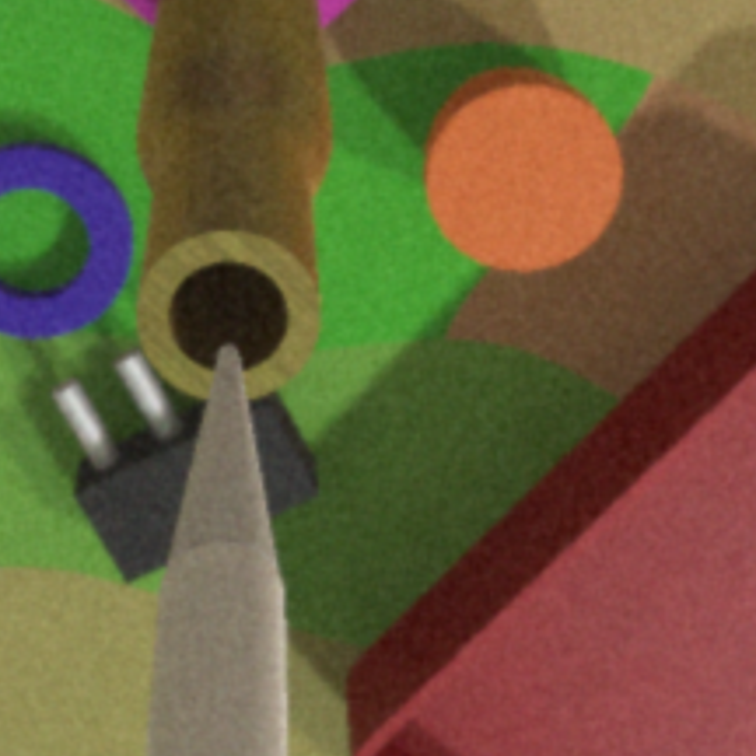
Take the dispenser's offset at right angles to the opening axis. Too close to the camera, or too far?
Too close.
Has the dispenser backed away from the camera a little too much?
No
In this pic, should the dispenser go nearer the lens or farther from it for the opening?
Farther
